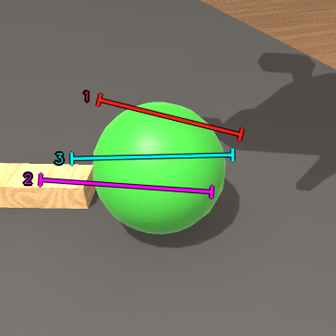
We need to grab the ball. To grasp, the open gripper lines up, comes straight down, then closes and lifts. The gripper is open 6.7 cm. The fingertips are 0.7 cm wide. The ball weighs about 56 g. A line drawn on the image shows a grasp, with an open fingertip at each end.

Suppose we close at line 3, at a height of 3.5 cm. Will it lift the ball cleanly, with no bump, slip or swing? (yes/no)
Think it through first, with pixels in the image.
Open fingertips: (71, 158) and (232, 154)
Way in: clear.
The fingers overlap it by 2.2 cm from their tips.
Width at the pads: 5.4 cm
Once gripped, the pads press on it about 10° from head-on.
Weight: about 56 g
Center of mass: (160, 168), 0.1 cm horizontally from the middle of where it's gripped
The pads can hold that.
Answer: yes
